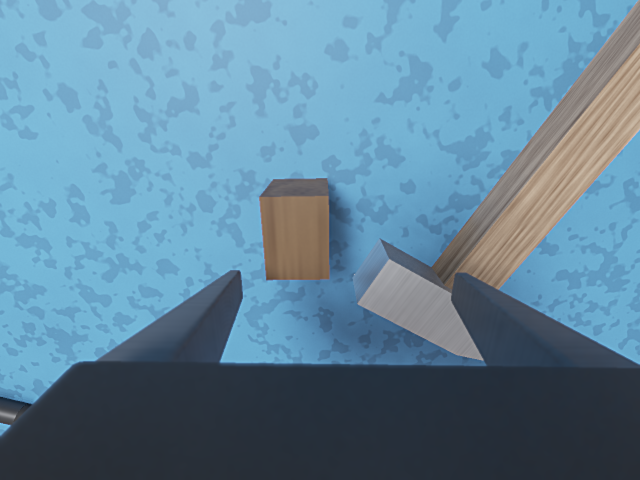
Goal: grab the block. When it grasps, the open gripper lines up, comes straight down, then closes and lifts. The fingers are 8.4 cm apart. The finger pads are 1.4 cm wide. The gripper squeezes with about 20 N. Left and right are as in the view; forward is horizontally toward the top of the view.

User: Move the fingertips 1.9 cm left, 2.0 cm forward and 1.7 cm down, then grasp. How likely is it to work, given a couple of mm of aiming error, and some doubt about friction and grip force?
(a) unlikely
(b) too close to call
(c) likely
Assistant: b

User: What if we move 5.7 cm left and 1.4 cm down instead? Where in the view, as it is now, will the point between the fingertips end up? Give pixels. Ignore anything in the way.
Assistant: (216, 268)

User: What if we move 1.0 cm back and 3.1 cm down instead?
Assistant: (342, 273)

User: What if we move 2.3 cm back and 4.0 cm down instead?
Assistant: (340, 286)
